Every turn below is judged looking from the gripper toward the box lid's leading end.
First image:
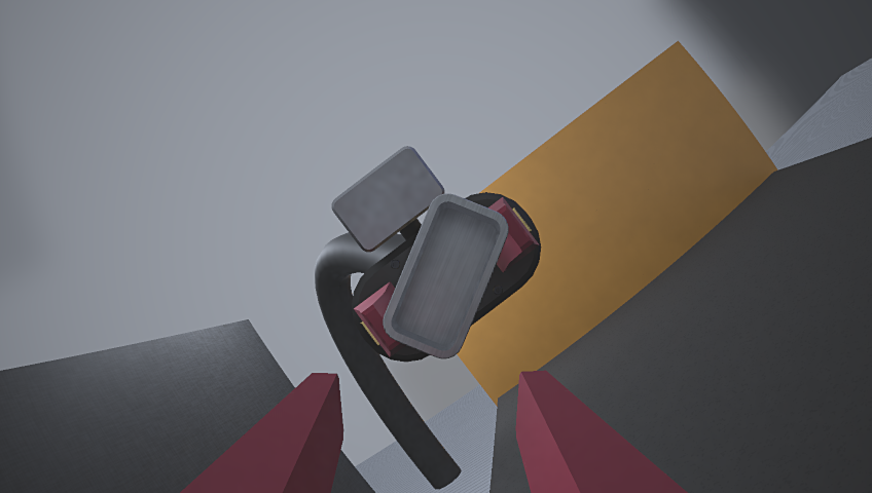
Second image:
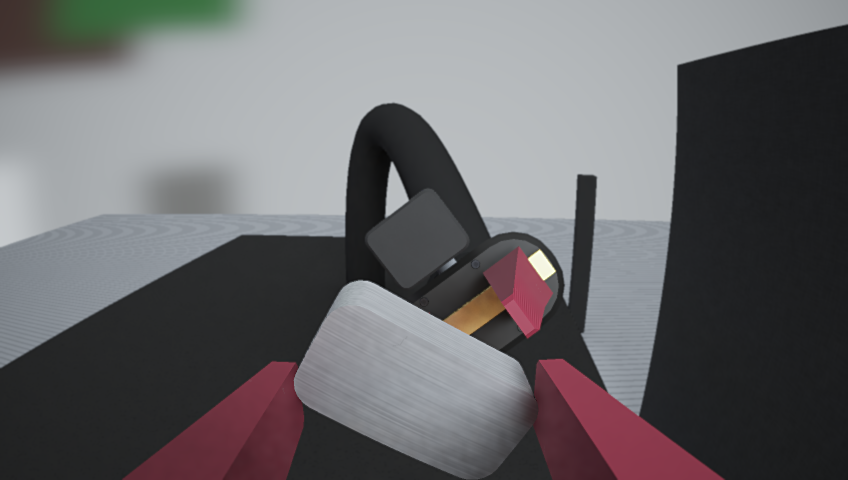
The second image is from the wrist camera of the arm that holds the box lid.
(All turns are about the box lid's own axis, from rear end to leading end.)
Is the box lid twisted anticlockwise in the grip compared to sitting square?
no
